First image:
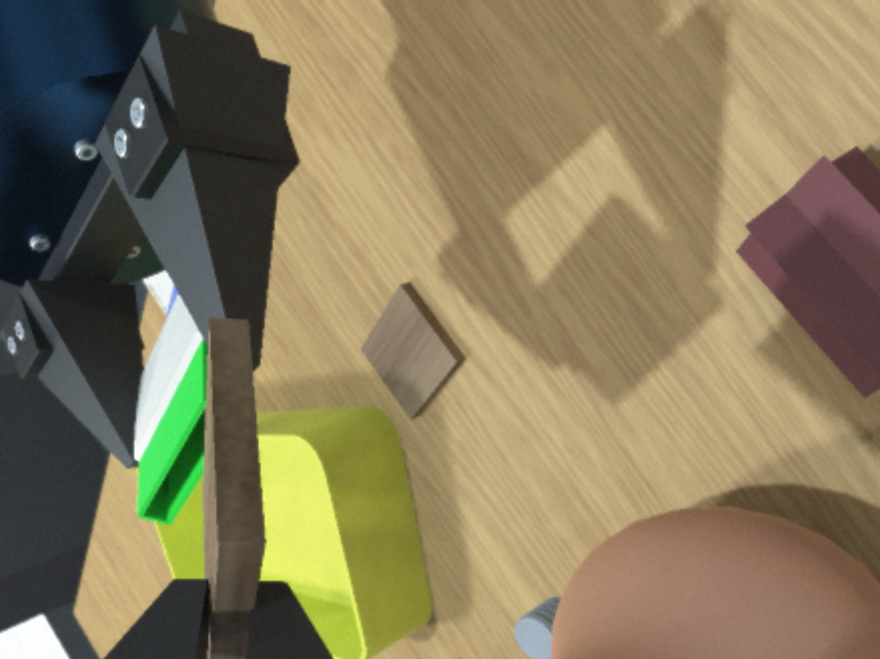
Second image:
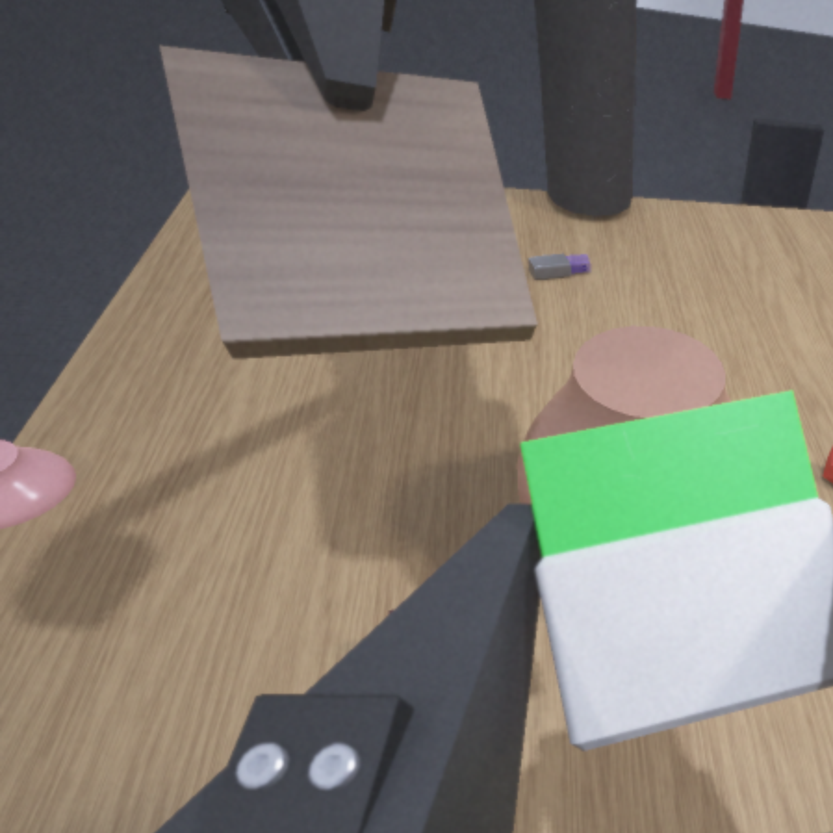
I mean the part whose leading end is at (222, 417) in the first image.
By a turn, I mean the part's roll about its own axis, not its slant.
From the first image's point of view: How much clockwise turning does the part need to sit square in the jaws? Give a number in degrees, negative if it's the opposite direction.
-7
